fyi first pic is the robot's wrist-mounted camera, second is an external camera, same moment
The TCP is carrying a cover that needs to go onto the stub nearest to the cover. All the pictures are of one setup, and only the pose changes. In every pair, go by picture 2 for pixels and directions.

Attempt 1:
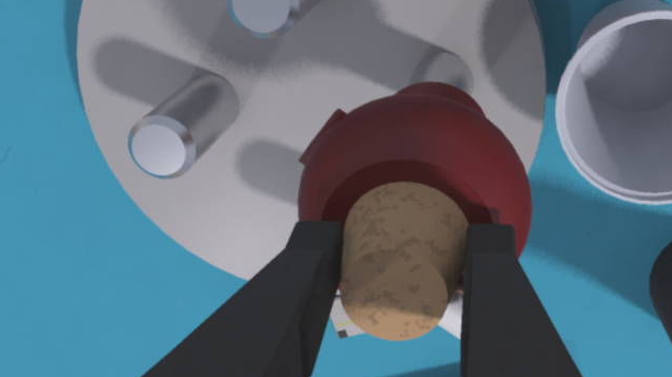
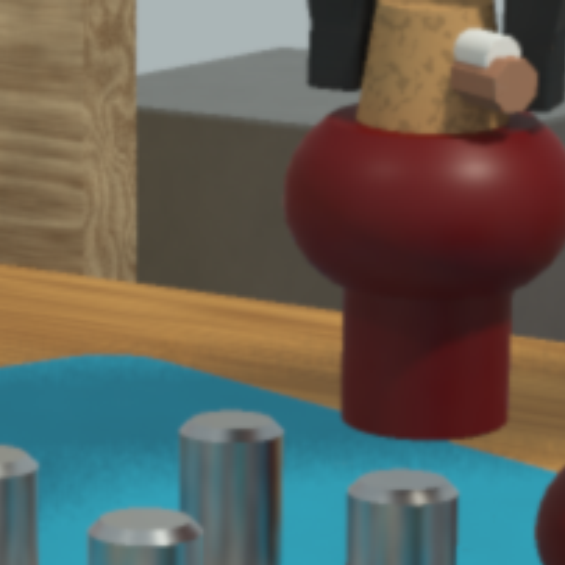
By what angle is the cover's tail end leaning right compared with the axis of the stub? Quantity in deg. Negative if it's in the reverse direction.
0

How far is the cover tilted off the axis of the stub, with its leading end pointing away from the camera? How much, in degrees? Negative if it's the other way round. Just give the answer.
3

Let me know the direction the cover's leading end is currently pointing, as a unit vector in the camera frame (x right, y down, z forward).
[0.00, 0.94, 0.34]

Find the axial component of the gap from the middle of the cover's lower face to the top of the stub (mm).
10.2 mm

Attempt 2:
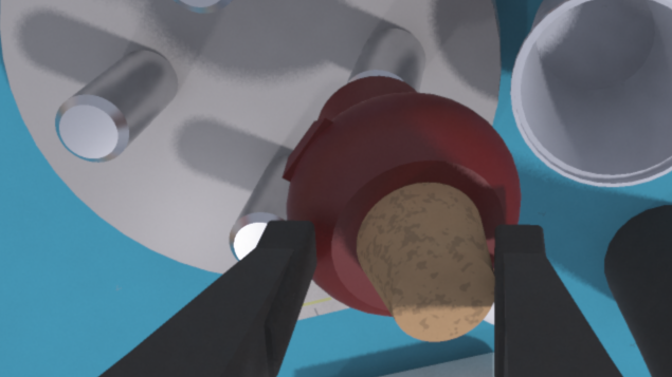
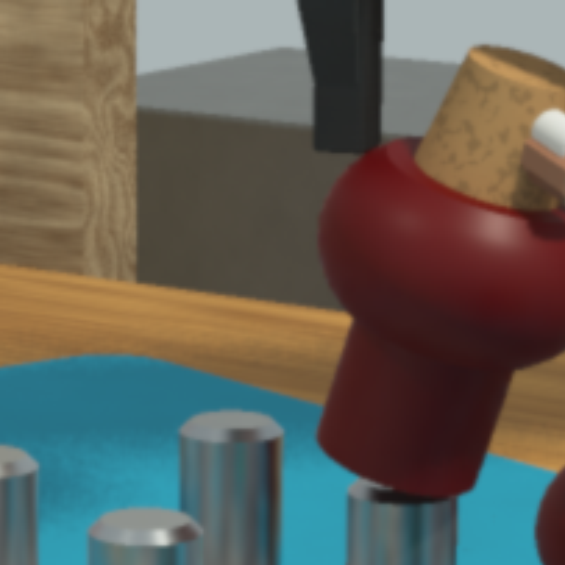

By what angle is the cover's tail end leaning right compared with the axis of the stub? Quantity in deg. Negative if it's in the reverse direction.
16

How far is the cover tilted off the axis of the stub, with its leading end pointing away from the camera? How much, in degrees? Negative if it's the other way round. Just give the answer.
8

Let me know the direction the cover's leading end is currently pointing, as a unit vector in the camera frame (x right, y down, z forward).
[-0.26, 0.87, 0.43]

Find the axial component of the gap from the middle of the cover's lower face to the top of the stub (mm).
4.3 mm
